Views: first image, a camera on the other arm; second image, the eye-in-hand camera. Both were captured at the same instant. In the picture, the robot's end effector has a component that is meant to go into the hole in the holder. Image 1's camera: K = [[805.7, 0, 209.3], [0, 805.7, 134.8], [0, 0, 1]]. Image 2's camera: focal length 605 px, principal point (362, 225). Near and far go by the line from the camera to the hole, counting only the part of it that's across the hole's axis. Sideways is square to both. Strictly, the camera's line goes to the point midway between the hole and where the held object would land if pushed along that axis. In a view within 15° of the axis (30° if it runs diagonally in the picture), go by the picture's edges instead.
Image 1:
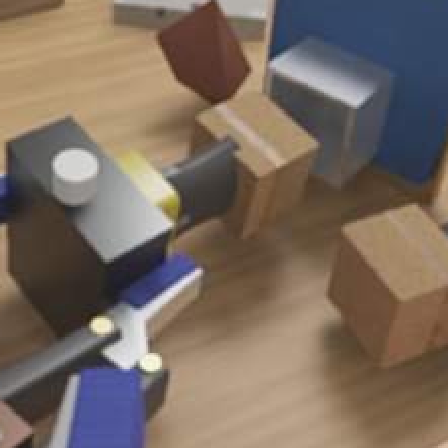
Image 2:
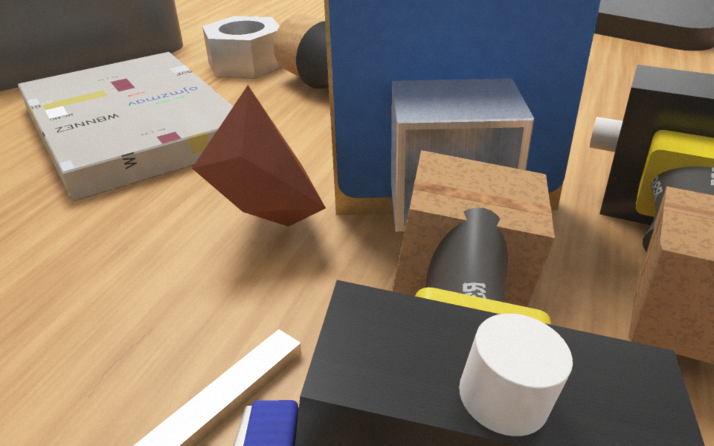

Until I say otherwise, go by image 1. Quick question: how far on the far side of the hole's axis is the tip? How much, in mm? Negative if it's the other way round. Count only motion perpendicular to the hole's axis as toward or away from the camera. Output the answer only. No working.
0.1
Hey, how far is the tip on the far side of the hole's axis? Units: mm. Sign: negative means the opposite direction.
0.1
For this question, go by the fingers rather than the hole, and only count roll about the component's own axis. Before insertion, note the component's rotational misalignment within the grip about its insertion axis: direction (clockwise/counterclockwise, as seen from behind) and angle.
Clockwise, 8.2°
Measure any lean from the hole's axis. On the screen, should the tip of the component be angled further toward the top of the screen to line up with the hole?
Yes
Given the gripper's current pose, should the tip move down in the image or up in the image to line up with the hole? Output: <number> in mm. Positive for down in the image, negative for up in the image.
-0.2
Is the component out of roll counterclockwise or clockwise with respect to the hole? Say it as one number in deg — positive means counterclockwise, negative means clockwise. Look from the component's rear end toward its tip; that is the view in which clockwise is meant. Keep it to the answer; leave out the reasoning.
-8.2
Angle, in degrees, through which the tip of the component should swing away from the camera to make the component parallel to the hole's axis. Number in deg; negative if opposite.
5.6
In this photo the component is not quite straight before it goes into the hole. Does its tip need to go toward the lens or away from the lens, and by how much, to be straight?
Away from the lens, 5.6°
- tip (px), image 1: (278, 147)
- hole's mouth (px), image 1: (302, 127)
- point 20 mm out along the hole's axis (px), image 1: (269, 154)
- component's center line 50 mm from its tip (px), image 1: (160, 209)
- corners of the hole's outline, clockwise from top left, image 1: (271, 73), (348, 110), (333, 181), (261, 143)
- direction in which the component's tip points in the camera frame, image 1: [0.75, -0.36, 0.55]
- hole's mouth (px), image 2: (460, 179)
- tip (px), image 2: (469, 209)
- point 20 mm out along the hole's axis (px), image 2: (471, 220)
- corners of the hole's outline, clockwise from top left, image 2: (405, 129), (524, 127), (509, 223), (403, 225)
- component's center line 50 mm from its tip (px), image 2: (461, 356)
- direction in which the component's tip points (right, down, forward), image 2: [0.17, -0.57, 0.80]
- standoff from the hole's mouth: 14.8 mm
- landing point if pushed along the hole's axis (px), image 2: (460, 179)
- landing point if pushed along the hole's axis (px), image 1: (302, 128)
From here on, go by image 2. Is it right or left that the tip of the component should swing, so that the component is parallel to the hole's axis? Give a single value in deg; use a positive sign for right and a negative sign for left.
-9.9
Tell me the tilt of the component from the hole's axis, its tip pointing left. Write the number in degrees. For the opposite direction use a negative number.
-9.9
